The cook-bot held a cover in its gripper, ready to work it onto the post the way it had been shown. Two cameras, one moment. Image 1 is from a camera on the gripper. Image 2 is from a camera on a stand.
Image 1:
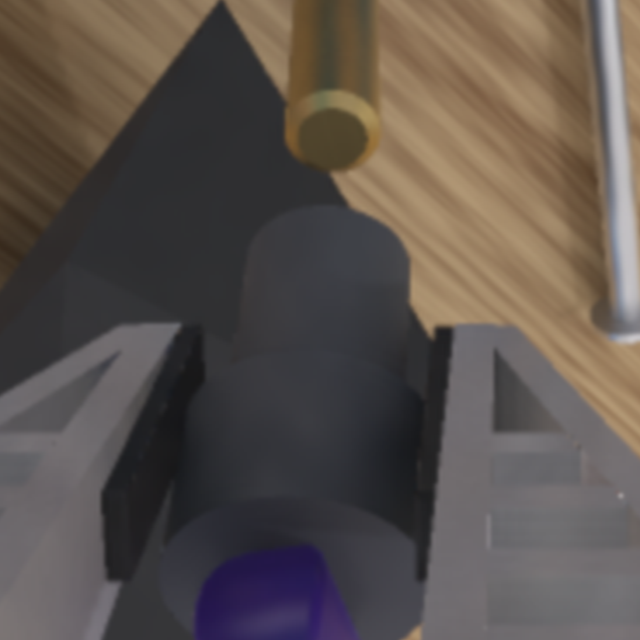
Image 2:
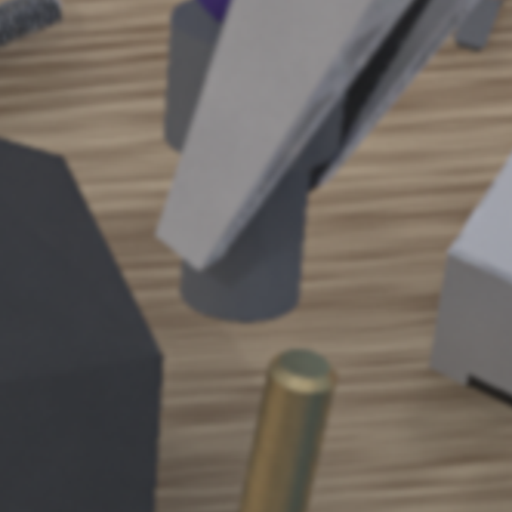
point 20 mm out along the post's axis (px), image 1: [327, 325]

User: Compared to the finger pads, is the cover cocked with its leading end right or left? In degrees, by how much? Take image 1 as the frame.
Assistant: 0.0 degrees
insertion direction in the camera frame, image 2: [-0.14, 0.85, 0.50]
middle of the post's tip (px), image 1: [332, 138]

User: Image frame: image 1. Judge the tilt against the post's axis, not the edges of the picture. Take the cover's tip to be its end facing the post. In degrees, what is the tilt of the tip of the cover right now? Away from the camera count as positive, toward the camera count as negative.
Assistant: -8.7°

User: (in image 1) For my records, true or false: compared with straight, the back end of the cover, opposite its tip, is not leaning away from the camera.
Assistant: False
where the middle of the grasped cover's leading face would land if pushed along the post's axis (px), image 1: [330, 237]
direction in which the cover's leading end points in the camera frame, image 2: [-0.05, 0.92, 0.39]
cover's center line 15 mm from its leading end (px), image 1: [311, 438]
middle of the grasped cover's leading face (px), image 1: [329, 263]
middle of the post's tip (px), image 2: [304, 363]
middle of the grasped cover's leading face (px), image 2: [239, 297]
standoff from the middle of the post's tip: 3 mm

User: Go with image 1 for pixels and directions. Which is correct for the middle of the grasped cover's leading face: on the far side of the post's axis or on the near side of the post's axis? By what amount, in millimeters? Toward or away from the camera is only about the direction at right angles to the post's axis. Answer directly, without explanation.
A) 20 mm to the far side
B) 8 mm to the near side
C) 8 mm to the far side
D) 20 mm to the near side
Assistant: C
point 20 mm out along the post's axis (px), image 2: [347, 167]
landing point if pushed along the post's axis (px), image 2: [233, 326]
